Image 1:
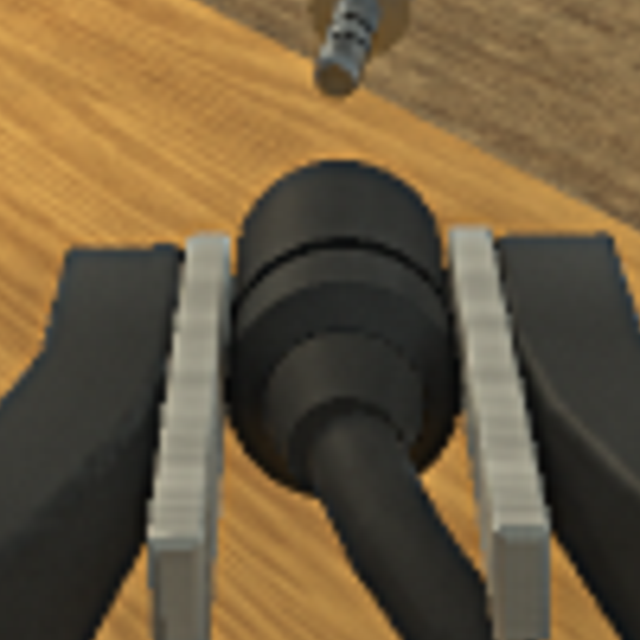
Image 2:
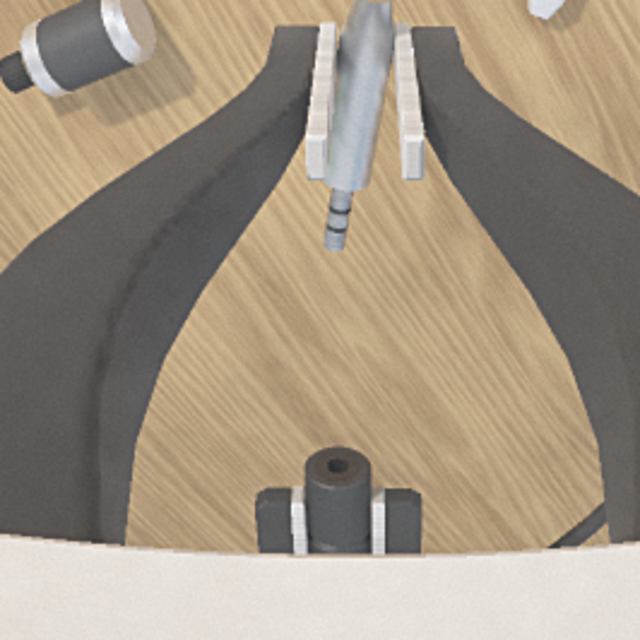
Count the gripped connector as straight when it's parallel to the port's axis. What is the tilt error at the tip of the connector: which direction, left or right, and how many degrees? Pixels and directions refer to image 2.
Left, 8°
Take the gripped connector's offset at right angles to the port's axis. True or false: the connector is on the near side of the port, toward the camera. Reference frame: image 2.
False
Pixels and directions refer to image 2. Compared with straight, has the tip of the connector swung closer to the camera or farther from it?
farther
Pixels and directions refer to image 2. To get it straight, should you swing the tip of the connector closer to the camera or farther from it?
closer
